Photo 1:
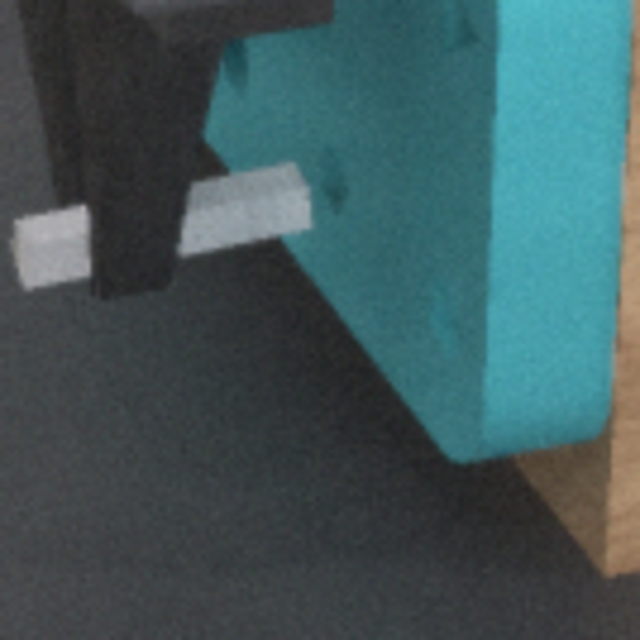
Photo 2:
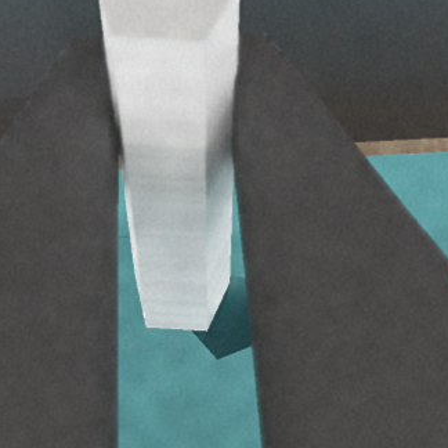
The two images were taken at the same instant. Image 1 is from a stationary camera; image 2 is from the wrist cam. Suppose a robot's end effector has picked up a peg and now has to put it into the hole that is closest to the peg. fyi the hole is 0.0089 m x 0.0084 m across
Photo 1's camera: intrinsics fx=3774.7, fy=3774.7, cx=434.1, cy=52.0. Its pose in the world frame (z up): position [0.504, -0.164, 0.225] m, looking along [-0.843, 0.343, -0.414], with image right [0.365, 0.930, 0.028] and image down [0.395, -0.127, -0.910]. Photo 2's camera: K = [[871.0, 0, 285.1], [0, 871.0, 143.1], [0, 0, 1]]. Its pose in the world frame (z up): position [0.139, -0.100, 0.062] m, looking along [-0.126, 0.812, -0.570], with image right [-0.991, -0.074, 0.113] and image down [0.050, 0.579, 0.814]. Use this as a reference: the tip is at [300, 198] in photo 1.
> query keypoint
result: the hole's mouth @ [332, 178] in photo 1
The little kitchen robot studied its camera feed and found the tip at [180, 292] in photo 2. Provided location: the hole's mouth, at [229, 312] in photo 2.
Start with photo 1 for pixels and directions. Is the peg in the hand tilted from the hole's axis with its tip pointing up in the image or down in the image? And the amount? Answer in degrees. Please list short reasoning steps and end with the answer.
Tip at [300, 198]
30 mm back along its center line: [49, 252]
If it were straight, that would be at [48, 236]
The difference has a component of 15.6 px down in the image
At about 8.89 px/mm, that's 15.6 / 8.89 = 1.8 mm
Its tail end leans asin(1.8 / 30) = 3° that way, so its tip points up in the image
Final answer: 3° up

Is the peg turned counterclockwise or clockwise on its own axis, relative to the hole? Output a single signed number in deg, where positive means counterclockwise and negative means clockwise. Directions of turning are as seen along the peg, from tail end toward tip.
-27

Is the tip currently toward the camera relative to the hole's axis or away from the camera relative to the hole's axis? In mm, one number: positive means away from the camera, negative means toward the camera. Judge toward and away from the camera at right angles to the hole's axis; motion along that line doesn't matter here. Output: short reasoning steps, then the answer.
Photo 1: tip at [300, 198], hole at [332, 178]
Photo 2: tip at [180, 292], hole at [229, 312]
Let g be the gap along the axis, d the offset away from photo 1's camera, and s the offset downward in photo 1
s ≈ 1.7 mm
In photo 1 it looks 4.1 mm out along the axis: 0.95 g + 0.31 d = 4.1
In photo 2 it looks -4.2 mm across the axis (right is positive): 0.82 d - 0.58 s = -4.2
Solving: g = 5.6 mm, d = -3.9 mm
Final answer: -3.9

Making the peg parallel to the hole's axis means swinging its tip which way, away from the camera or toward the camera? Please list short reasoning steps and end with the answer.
If it were straight, the peg would be seen about 72° from end-on
It's seen about 74° from end-on
Its tail end leans 74 - 72 = 2° away from the camera, so its tip points toward the camera
Final answer: Away
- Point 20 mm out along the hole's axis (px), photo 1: [169, 203]
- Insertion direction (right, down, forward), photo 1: [0.93, -0.13, 0.34]
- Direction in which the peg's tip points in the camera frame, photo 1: [0.93, -0.19, 0.32]
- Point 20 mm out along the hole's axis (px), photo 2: [235, 196]
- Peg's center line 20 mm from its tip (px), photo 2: [173, 144]
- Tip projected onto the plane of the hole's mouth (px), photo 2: [182, 319]
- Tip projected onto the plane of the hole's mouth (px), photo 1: [345, 192]
